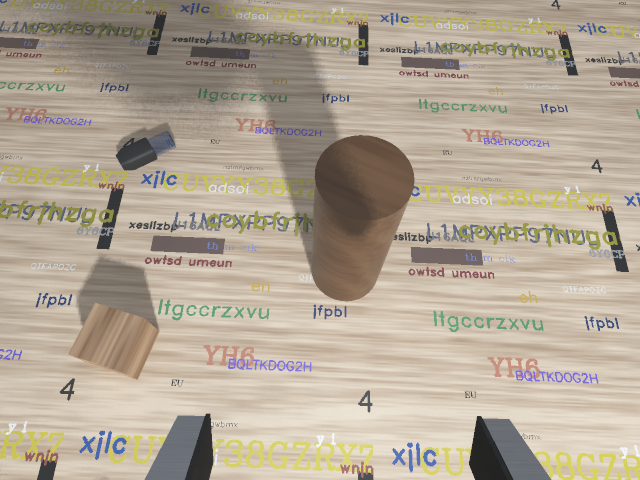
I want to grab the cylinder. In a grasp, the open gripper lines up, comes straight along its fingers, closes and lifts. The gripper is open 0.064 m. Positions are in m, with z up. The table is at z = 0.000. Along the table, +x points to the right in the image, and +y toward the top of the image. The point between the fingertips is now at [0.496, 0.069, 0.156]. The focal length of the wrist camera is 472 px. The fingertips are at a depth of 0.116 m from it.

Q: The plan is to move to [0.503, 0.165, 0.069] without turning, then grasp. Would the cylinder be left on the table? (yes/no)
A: no

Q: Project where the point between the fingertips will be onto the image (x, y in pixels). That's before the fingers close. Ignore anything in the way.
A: [340, 239]
